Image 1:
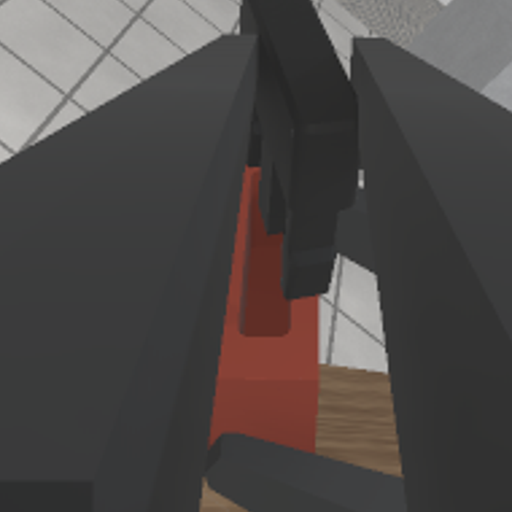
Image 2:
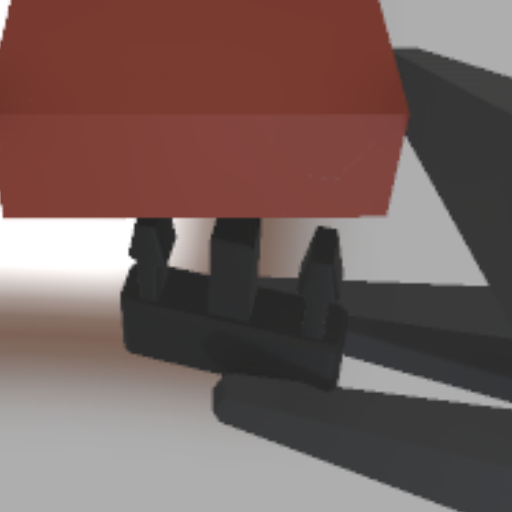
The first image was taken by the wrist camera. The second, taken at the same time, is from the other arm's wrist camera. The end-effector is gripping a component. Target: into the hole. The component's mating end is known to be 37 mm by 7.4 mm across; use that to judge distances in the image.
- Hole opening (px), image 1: x=268, y=245
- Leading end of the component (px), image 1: x=283, y=217
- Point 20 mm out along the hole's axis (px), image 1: x=270, y=161
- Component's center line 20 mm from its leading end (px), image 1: x=290, y=127
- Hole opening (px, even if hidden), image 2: x=211, y=171
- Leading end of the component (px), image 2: x=236, y=226
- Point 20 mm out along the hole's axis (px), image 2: x=208, y=245
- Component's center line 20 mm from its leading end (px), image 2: x=233, y=298
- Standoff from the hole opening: 11.2 mm
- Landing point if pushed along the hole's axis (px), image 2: x=238, y=183
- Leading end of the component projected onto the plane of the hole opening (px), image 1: x=281, y=264
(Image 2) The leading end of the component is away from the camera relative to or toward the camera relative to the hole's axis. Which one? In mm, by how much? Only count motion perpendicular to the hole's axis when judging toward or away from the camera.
Toward, 2.2 mm
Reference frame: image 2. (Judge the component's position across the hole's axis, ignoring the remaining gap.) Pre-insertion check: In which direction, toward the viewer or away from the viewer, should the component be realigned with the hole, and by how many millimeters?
Away from the viewer, 2.2 mm
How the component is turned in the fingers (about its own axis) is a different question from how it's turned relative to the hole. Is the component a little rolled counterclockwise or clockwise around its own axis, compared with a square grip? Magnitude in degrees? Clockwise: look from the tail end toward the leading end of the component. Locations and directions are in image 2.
Counterclockwise, 15°
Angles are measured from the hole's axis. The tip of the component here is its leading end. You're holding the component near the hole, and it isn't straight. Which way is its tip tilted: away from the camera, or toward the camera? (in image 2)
away
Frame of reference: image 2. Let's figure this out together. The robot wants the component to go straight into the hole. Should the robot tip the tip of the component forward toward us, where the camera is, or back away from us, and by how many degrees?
Forward toward us, 2 degrees.
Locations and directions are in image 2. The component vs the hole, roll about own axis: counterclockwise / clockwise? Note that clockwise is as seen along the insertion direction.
Counterclockwise
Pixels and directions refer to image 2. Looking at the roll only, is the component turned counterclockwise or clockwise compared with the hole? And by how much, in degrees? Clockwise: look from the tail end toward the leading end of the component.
Counterclockwise, 15°
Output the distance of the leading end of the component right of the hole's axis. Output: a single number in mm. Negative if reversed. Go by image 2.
4.5
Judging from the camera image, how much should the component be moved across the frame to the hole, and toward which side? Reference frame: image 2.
4.5 mm toward the left
